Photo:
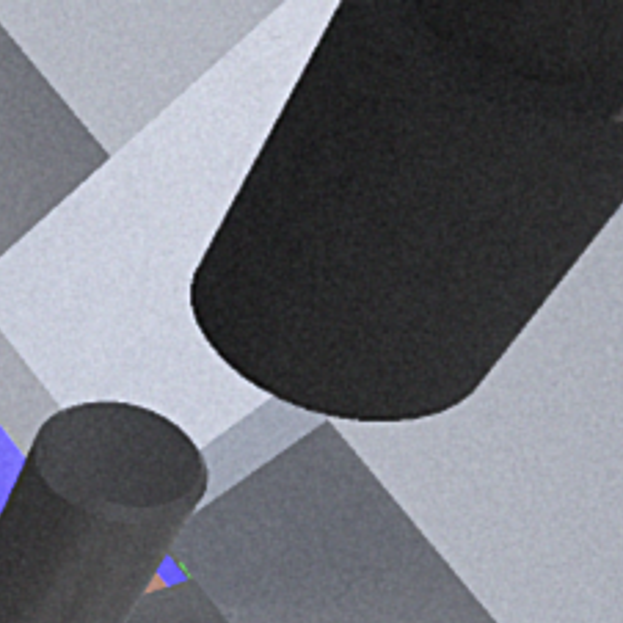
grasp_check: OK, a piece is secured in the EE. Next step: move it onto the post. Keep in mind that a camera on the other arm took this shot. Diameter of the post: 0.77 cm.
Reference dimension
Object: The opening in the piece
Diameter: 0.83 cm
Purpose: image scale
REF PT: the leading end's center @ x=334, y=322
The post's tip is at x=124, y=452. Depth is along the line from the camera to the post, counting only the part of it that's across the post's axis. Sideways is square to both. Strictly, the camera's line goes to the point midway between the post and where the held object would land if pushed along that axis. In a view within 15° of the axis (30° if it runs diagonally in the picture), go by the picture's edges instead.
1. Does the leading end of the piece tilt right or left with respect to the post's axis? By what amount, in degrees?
left, 0.9°
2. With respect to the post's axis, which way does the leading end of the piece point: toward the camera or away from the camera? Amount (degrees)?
away, 0.9°
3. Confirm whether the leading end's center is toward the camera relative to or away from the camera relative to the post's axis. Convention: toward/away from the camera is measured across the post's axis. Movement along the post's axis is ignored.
away
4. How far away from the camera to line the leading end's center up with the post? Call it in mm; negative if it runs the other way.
-12.3
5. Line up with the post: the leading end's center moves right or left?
left
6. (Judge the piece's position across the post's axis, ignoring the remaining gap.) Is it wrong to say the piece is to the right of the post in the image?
No
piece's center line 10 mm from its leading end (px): x=455, y=138
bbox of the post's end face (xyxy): [50, 401, 200, 506]
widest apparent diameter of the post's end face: 154 px
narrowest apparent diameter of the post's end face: 100 px
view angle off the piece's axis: 54.1°
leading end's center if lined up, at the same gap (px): x=134, y=435
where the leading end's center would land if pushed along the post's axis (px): x=323, y=341
